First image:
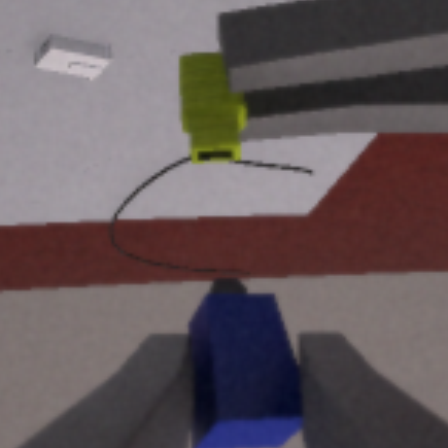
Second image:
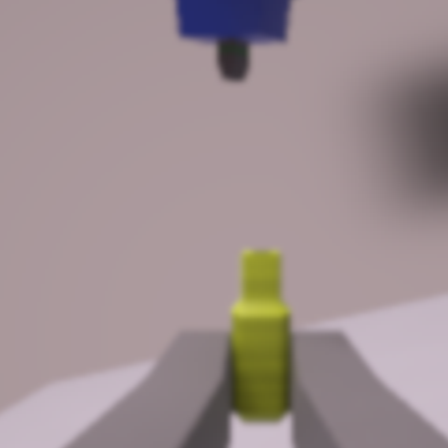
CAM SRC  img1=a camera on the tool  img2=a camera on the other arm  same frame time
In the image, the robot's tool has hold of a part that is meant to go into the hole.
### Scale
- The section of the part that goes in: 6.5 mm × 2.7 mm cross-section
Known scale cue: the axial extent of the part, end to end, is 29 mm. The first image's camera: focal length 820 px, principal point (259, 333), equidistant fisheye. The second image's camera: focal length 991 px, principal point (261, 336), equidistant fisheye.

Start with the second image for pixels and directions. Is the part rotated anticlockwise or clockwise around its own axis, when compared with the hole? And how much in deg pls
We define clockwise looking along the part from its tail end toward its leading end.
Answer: 19° clockwise
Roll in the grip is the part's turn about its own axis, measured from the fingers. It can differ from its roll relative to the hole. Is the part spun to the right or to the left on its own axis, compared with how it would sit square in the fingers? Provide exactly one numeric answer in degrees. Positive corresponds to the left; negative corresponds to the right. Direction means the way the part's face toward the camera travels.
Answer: +19
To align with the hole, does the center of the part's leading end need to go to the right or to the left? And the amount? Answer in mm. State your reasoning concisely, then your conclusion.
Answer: Leading end at (233, 80), hole at (261, 251)
Gap along the axis ≈ 24.3 mm
Pushed straight in, it lands at (233, 251)
Its miss has a component of 27.7 px to the left
Scale that way ≈ 7.05 px/mm
Offset = 27.7 / 7.05 = 3.9 mm
=> 3.9 mm right
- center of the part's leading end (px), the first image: (225, 280)
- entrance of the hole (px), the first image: (215, 155)
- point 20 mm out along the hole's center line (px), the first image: (221, 248)
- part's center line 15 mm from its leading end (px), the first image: (238, 358)
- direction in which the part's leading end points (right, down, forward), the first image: [-0.17, -0.90, 0.40]
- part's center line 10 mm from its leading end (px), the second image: (234, 11)
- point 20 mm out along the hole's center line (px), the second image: (261, 110)
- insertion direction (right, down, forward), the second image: [0.00, 0.99, 0.11]
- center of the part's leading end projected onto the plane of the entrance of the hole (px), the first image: (217, 167)
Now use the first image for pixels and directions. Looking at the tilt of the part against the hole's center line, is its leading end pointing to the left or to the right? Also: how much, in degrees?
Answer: 5° left
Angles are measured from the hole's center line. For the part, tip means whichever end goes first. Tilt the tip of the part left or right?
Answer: Right
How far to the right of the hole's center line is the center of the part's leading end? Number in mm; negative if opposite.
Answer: +0.2
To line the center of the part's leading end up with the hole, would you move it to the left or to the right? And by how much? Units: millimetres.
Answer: 0.2 mm left
